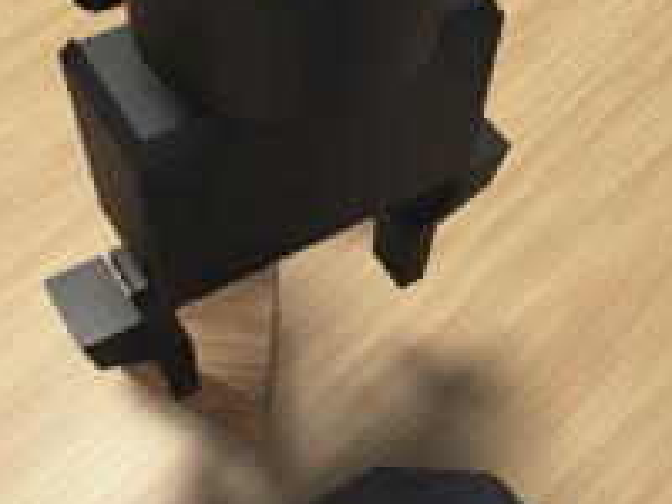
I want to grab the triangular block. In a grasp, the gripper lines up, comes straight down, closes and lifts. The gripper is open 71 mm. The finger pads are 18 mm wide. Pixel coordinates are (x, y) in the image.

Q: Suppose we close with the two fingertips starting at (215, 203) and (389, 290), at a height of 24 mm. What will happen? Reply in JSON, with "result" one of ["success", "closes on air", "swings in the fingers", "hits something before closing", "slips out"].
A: {"result": "closes on air"}
